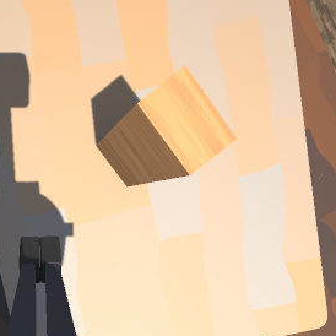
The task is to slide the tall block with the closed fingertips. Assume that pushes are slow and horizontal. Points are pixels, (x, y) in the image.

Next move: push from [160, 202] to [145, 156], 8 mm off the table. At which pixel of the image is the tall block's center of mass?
[147, 143]

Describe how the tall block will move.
It slides, and turns counterclockwise by about 20° (seen from above).
